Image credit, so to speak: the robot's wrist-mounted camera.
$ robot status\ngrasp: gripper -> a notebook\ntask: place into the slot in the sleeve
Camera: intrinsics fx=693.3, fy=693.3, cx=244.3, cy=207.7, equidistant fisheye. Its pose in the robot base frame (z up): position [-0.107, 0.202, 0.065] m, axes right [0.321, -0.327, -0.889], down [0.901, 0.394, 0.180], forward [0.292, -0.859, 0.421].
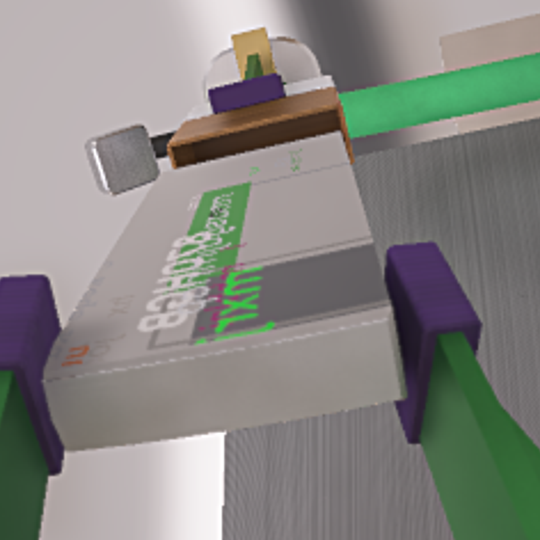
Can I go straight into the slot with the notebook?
Yes. It's lined up and straight, so push it straight in.

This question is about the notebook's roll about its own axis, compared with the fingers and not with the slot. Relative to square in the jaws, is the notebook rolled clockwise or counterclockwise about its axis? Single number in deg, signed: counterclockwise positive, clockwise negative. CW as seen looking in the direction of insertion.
11

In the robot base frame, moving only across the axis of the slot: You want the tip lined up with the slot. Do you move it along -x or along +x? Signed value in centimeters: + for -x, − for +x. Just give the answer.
-0.04

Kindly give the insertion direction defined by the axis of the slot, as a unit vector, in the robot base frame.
[0.00, -0.96, 0.28]

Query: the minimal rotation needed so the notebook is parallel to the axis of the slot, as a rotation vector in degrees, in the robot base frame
[0, 0, 0]

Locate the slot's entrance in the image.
x=260, y=153

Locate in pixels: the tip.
x=255, y=175

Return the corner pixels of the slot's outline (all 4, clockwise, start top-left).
x=170, y=147, x=338, y=108, x=350, y=161, x=185, y=198

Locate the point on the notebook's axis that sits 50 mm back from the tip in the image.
x=245, y=234

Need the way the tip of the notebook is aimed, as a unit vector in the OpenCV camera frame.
[0.07, -0.33, 0.94]

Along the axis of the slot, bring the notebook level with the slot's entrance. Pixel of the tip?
x=259, y=152
